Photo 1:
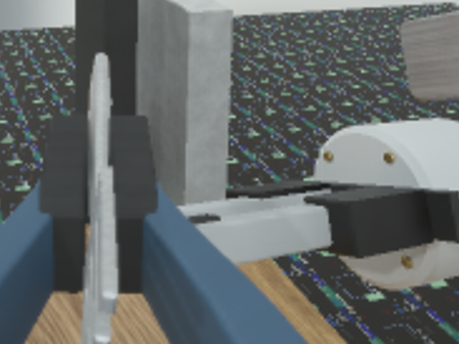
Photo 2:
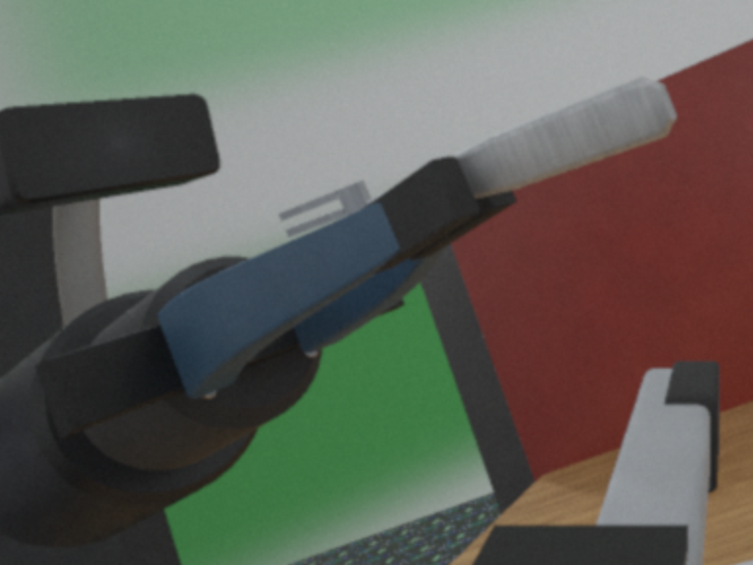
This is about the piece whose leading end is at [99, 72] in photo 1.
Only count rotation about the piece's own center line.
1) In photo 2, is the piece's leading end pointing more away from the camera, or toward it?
Toward
